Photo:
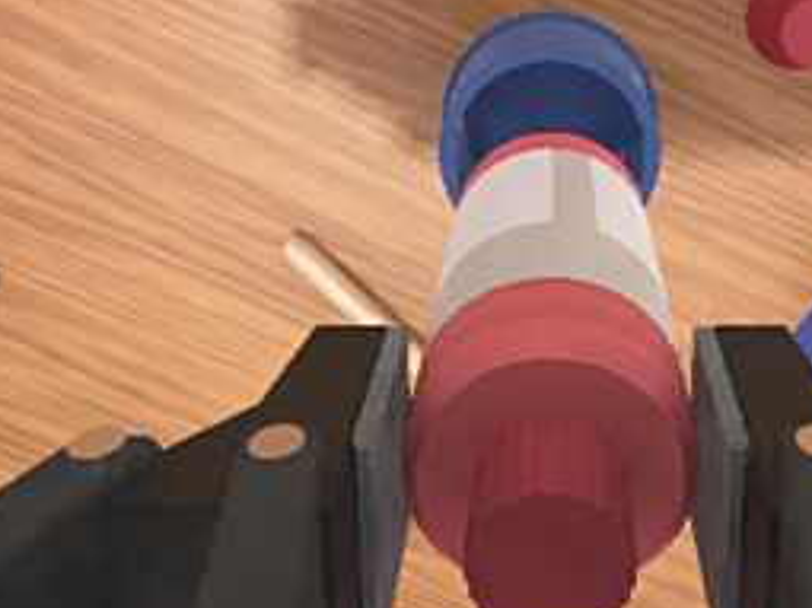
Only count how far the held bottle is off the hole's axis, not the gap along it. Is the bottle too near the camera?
No
